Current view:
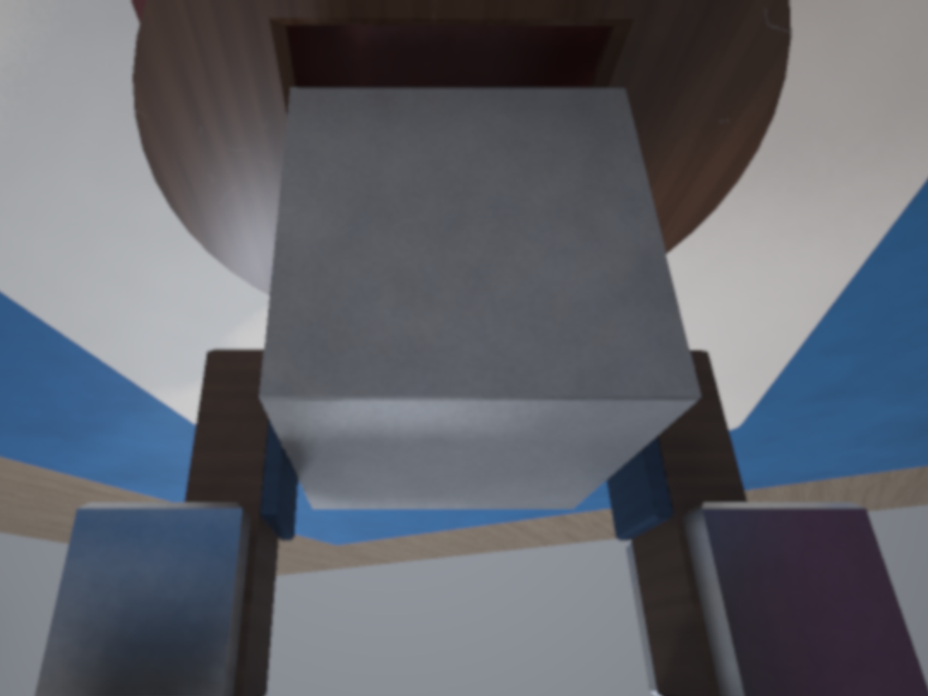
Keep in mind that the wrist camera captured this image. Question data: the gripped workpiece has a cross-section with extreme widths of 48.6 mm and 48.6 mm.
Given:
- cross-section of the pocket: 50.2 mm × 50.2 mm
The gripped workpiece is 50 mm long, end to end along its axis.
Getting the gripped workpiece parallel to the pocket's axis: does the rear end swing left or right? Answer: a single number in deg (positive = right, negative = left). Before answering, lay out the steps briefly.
Leading end at (443, 206)
50 mm back along its center line: (457, 467)
If it were straight, that would be at (456, 467)
The difference has a component of 0.2 px right
At about 6.81 px/mm, that's 0.2 / 6.81 = 0.0 mm
Its rear end leans asin(0.0 / 50) = 0° that way
So: 0
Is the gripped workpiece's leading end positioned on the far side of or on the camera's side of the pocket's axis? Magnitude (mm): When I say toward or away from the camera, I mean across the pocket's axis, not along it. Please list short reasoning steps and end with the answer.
Leading end at (443, 206), pocket at (437, 162)
Gap along the axis ≈ 10.8 mm
Pushed straight in, it lands at (441, 163)
Its miss has a component of 1.0 px away from the camera
Scale that way ≈ 4.11 px/mm
Offset = 1.0 / 4.11 = 0.2 mm
So: far side, 0.2 mm
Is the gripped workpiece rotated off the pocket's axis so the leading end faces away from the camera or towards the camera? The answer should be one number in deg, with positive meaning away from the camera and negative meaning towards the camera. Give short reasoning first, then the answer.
If it were straight, the gripped workpiece would be seen about 47° from end-on
It's seen about 47° from end-on
Its rear end leans 47 - 47 = 0°
So: 0
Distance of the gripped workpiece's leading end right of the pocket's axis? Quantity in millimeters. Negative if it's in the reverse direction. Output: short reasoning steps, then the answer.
Leading end at (443, 206), pocket at (437, 162)
Gap along the axis ≈ 10.8 mm
Pushed straight in, it lands at (441, 163)
Its miss has a component of 3.5 px right
Scale that way ≈ 5.28 px/mm
Offset = 3.5 / 5.28 = 0.7 mm
So: 0.7
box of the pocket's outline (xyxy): [284, 31, 616, 248]
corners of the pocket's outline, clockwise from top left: (284, 31), (616, 32), (538, 248), (320, 248)
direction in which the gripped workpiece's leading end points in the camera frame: [0.00, -0.91, 0.42]
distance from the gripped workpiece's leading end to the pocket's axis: 0.7 mm
